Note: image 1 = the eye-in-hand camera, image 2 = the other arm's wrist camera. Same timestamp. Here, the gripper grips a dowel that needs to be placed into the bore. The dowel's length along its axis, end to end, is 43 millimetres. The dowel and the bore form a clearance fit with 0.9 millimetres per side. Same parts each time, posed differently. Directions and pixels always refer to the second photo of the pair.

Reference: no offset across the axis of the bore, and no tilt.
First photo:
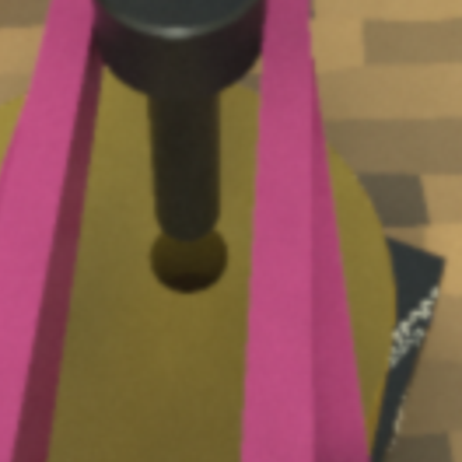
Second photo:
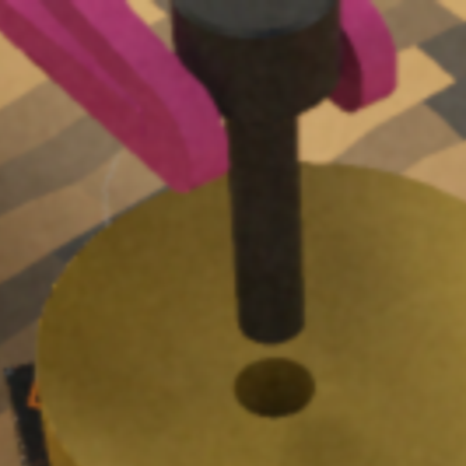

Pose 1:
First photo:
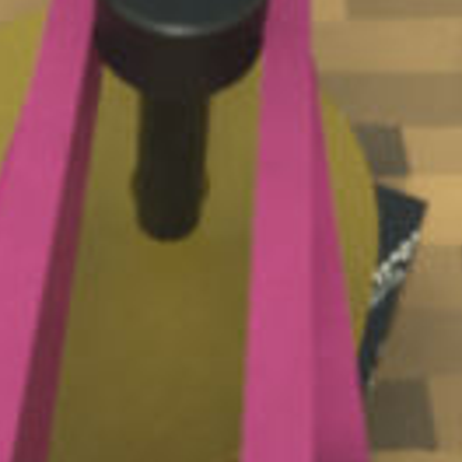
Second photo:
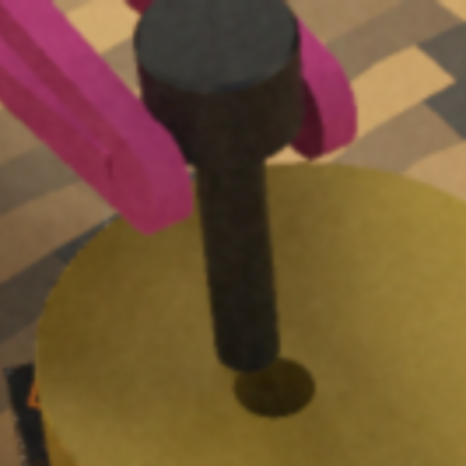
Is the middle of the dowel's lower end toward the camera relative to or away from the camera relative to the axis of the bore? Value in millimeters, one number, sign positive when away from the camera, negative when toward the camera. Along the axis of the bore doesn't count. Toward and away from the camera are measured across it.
4.0

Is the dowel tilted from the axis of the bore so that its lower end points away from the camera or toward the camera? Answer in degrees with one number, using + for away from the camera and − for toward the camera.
1.4

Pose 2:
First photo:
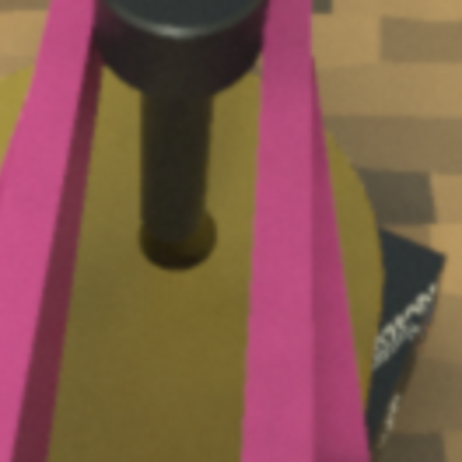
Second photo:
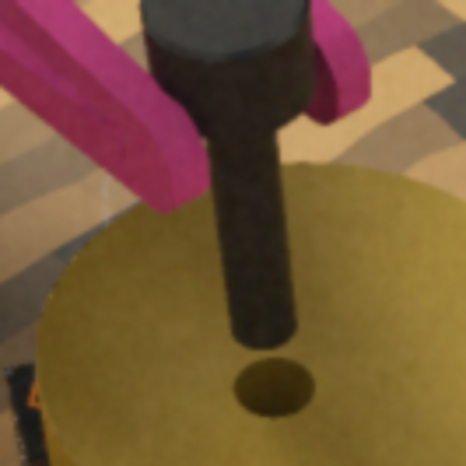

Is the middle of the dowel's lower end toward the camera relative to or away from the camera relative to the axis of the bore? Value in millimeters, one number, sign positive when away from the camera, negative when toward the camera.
1.4

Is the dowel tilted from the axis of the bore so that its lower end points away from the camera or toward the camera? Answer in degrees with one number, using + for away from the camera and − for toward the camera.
1.6

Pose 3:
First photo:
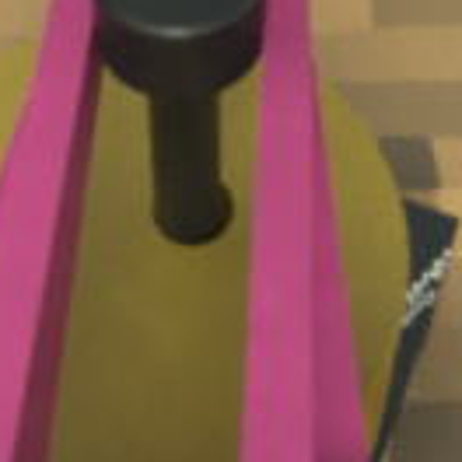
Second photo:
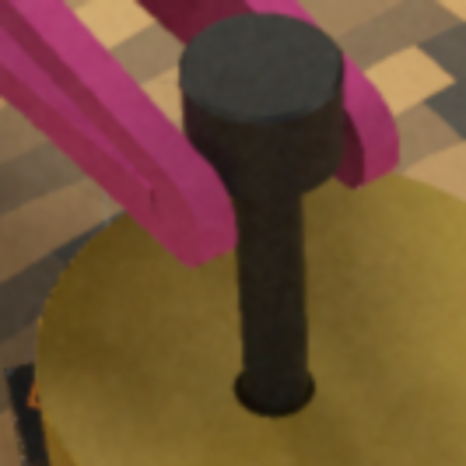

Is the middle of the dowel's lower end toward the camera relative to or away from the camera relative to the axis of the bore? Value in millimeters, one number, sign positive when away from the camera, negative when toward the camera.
0.7

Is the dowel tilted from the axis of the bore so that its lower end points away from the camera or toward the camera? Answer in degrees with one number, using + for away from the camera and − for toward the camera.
0.0

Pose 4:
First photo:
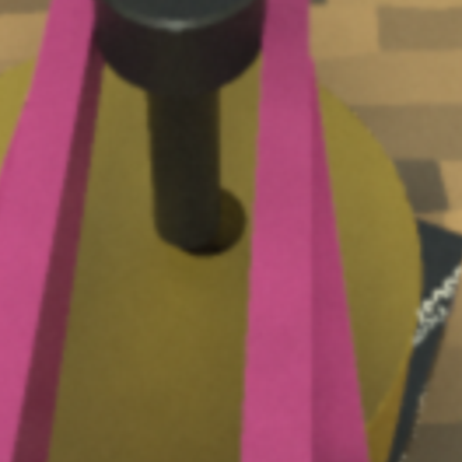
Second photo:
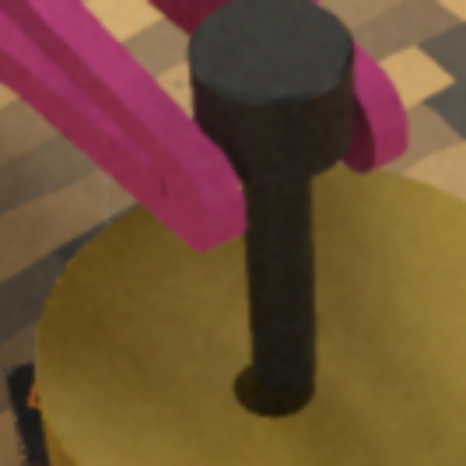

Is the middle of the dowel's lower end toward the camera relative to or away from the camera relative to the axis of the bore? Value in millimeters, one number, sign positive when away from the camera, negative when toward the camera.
1.7

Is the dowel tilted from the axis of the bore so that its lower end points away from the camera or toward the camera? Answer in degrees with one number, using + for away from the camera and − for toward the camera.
0.0
